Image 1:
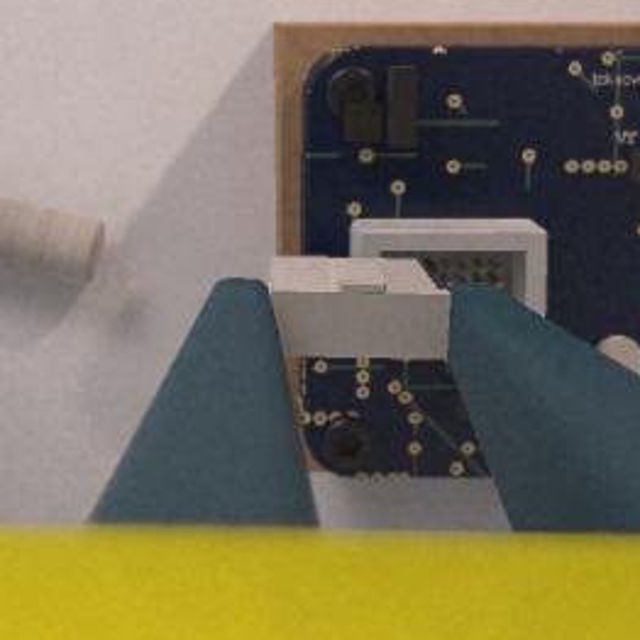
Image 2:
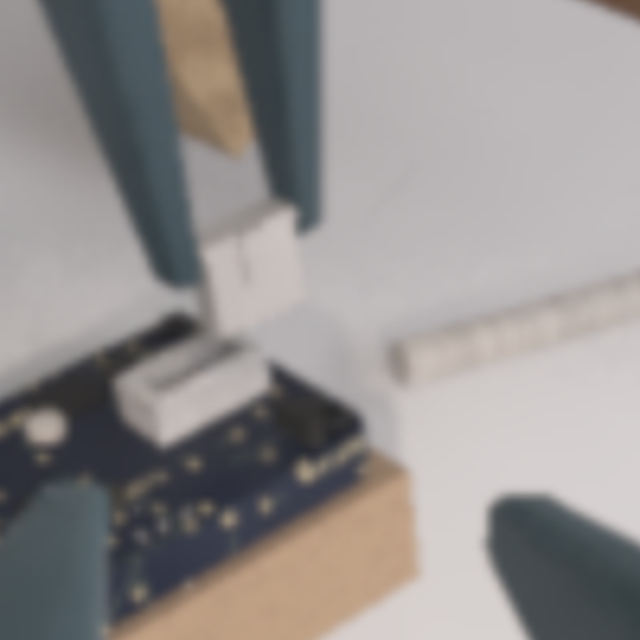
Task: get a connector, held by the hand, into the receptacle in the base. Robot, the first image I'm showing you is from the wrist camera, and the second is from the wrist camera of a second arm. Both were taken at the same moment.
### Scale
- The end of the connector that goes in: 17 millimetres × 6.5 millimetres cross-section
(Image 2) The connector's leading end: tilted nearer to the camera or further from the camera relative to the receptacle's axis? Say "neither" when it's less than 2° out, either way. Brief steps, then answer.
If it were straight, the connector would be seen about 60° from end-on
It's seen about 61° from end-on
Its tail end leans 61 - 60 = 1° further from the camera, so its leading end points nearer to the camera
Answer: neither

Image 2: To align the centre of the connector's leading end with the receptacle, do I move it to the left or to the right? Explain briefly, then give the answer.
Leading end at (253, 313), receptacle at (189, 362)
Gap along the axis ≈ 3.4 mm
Pushed straight in, it lands at (255, 330)
Its miss has a component of 70.5 px to the right
Scale that way ≈ 5.99 px/mm
Offset = 70.5 / 5.99 = 11.8 mm
Answer: Left

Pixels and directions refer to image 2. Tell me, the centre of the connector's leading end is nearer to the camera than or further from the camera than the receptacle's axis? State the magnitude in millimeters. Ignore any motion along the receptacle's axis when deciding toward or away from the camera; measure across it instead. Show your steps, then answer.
Image 2: leading end at (253, 313), receptacle at (189, 362)
Image 1: leading end at (341, 284), receptacle at (452, 280)
Let g be the gap along the axis, d the offset away from image 2's camera, and s the offset to the right in image 2
s ≈ 11.8 mm
In image 2 it looks 6.3 mm out along the axis: 0.85 g + 0.52 d - 0.01 s = 6.3
In image 1 it looks -10.1 mm across the axis (right is positive): -0.95 d - 0.3 s = -10.1
Solving: g = 3.3 mm, d = 6.9 mm
Answer: 6.9 mm further

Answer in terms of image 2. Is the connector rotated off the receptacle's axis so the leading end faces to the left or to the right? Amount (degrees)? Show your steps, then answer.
Leading end at (253, 313)
10 mm back along its center line: (243, 260)
If it were straight, that would be at (245, 261)
The difference has a component of 1.6 px to the left
At about 6.09 px/mm, that's 1.6 / 6.09 = 0.3 mm
Its tail end leans asin(0.3 / 10) = 2° that way, so its leading end points to the right
Answer: 2° right
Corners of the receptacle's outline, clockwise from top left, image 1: (379, 250), (527, 250), (525, 309), (378, 309)
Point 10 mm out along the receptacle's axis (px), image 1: (469, 299)
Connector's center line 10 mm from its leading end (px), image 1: (352, 307)
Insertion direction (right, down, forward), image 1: [-0.02, -0.12, 0.99]
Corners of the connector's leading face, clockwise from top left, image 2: (201, 327), (281, 287), (304, 298), (223, 340)
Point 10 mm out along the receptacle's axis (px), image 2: (180, 311)
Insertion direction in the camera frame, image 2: [0.16, 0.85, 0.50]
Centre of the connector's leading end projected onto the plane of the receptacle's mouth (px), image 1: (338, 277)
